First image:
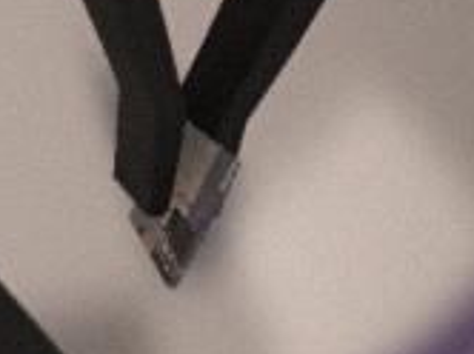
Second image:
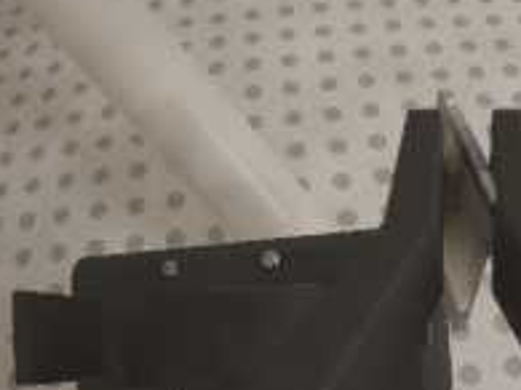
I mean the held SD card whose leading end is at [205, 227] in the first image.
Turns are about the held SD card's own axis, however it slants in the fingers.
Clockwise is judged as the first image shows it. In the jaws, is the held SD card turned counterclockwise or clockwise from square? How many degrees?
Clockwise, 18°

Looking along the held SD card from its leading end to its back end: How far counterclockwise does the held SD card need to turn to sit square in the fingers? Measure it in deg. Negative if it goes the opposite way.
18

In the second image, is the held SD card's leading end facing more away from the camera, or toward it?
Away

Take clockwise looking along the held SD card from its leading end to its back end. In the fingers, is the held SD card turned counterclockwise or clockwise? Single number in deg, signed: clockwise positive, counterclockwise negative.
18

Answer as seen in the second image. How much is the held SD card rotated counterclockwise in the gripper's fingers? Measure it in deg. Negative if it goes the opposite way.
18
